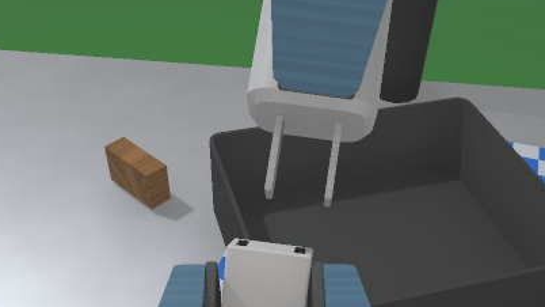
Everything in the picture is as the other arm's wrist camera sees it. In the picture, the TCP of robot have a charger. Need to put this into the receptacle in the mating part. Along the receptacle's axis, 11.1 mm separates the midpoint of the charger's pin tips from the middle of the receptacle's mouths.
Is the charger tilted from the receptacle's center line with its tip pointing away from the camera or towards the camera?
towards
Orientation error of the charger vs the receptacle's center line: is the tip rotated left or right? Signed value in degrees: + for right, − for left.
-2
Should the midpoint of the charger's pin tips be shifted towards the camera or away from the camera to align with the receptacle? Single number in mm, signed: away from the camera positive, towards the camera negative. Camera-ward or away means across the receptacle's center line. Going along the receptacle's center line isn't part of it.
+1.5
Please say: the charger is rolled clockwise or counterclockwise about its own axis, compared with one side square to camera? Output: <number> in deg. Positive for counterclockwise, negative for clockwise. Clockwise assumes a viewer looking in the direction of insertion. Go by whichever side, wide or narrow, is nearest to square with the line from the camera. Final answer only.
-2
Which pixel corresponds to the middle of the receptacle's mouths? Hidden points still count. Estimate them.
(271, 246)
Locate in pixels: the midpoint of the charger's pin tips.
(297, 199)
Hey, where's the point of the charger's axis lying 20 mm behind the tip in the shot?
(311, 111)
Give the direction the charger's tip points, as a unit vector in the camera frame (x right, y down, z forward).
[-0.16, 0.97, -0.17]
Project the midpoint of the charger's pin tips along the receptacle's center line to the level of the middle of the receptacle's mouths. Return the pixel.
(291, 250)
